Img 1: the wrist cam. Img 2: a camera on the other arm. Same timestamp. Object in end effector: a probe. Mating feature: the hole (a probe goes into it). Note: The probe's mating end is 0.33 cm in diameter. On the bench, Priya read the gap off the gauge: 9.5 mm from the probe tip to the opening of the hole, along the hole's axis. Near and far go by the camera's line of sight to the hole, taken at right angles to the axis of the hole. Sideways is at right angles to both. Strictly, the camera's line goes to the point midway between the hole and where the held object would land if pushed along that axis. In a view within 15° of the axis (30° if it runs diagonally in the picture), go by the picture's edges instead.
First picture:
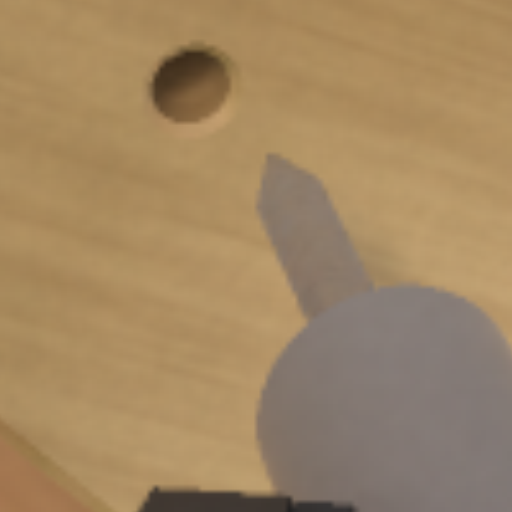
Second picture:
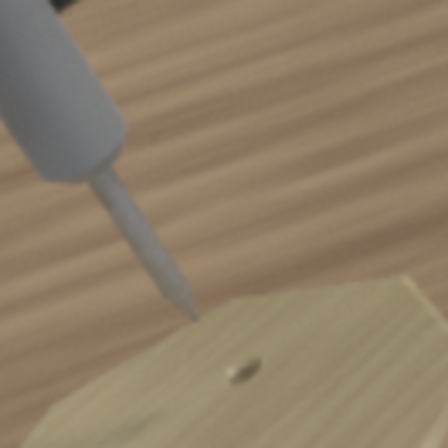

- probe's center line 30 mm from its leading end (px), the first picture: (419, 471)
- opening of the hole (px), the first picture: (192, 91)
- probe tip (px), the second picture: (197, 321)
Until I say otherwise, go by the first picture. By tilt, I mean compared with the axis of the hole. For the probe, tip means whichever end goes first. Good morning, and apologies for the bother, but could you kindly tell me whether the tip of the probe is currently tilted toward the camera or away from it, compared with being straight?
Toward
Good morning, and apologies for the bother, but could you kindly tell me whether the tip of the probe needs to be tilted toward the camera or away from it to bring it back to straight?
Away
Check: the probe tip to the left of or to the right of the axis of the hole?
right
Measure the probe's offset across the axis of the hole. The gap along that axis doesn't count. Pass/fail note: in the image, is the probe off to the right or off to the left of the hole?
Off to the right
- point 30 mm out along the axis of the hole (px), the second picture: (116, 165)
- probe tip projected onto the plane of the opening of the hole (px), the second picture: (235, 384)
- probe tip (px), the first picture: (270, 157)
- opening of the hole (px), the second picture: (242, 371)
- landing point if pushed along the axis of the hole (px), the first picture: (239, 81)
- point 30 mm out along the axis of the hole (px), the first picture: (297, 367)
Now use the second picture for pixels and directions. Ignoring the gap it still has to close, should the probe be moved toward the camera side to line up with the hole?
No
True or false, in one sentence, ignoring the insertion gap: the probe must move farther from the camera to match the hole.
True, it must move farther from the camera.
